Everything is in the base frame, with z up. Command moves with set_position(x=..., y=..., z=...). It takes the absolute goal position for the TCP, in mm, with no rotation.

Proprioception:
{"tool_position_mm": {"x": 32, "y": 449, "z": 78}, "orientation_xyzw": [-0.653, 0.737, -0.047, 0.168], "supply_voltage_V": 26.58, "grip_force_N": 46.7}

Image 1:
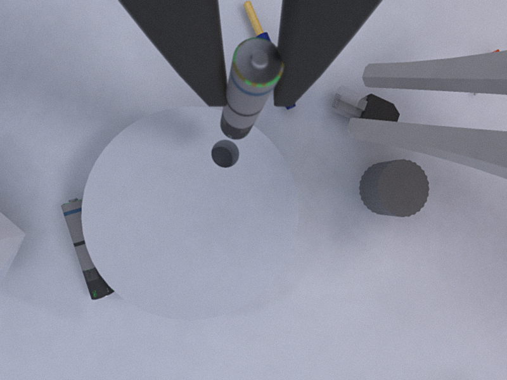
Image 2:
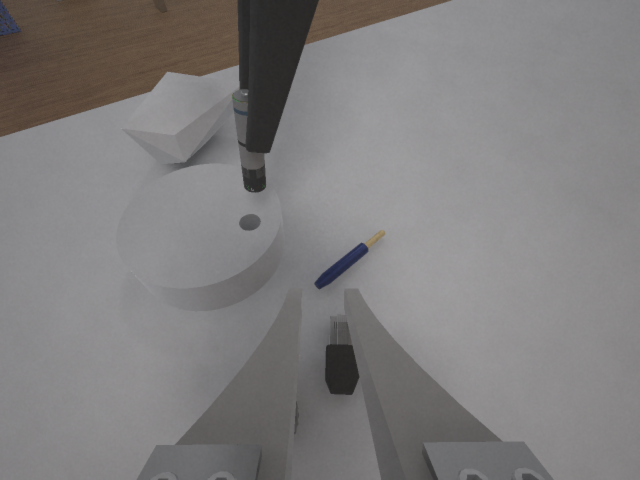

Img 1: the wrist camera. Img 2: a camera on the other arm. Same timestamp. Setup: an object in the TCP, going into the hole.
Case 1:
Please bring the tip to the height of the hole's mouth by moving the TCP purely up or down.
set_position(x=32, y=449, z=52)

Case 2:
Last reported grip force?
46.7 N

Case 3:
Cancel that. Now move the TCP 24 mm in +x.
set_position(x=56, y=449, z=78)
